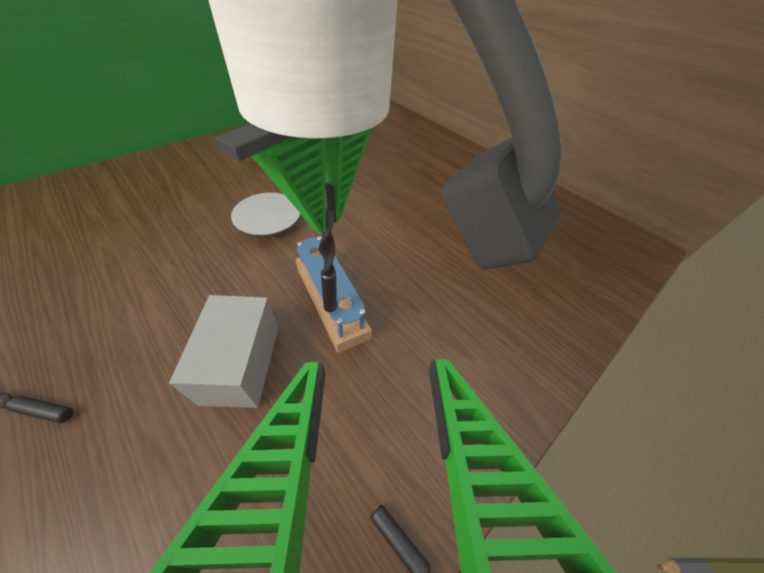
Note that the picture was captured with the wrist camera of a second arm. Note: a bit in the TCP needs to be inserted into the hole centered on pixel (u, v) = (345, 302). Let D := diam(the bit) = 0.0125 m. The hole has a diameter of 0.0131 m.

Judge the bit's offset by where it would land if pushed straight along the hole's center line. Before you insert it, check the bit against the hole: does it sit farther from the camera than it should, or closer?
Closer

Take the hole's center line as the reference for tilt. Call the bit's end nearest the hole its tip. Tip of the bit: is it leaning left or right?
Left.

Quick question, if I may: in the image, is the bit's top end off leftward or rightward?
It is off 2° rightward.

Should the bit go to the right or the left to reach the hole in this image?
The right
